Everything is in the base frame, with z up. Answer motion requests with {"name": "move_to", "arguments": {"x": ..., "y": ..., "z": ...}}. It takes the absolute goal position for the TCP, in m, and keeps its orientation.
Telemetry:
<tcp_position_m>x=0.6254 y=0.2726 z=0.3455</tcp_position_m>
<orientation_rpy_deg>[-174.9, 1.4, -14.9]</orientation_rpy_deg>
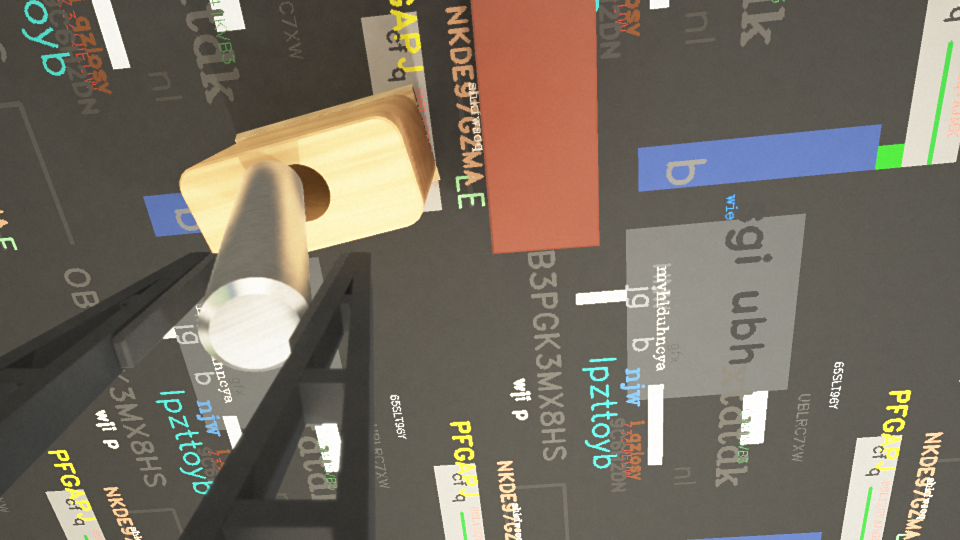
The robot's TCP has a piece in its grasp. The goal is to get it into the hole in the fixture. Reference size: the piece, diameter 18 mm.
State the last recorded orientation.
[-174.9, 1.4, -14.9]
